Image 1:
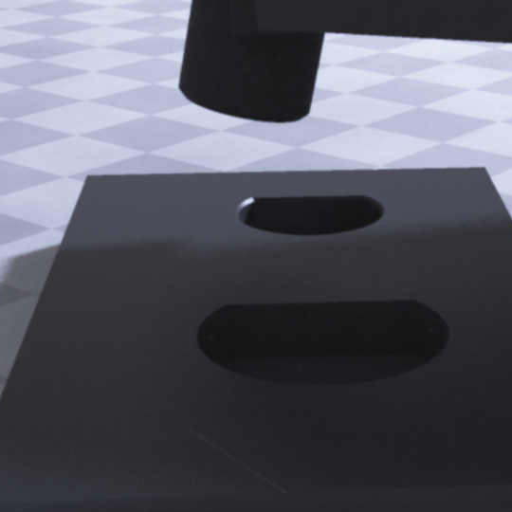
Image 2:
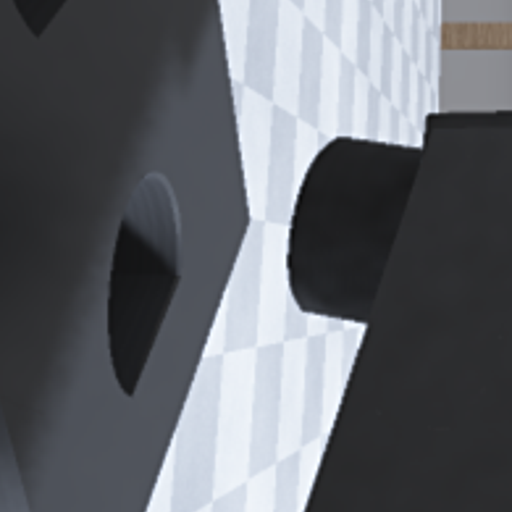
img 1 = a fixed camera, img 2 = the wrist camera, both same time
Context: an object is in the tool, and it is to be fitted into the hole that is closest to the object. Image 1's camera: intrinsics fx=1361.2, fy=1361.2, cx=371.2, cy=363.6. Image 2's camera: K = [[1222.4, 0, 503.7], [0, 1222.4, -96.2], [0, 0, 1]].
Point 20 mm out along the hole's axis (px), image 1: x=308, y=105
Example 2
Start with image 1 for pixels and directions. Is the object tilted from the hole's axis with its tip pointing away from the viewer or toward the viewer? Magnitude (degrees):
1° toward
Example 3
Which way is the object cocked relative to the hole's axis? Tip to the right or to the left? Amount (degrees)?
12° left
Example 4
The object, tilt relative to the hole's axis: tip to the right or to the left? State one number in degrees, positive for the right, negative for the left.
-12
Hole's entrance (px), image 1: x=310, y=210
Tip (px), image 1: x=243, y=105
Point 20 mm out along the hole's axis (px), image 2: x=299, y=283
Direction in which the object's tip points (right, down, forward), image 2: [-0.97, -0.10, 0.23]
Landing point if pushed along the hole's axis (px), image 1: x=247, y=212
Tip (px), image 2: x=319, y=222
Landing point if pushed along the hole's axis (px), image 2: x=173, y=221
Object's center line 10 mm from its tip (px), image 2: x=387, y=234
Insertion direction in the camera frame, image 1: [0.00, 0.91, 0.42]
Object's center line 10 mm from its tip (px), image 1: x=253, y=50
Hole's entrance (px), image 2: x=148, y=281
